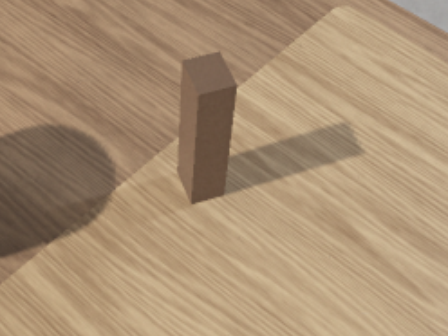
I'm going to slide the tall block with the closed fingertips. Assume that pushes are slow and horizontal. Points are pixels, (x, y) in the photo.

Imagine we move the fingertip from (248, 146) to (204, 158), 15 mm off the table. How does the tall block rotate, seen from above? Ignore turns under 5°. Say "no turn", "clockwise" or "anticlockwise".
anticlockwise
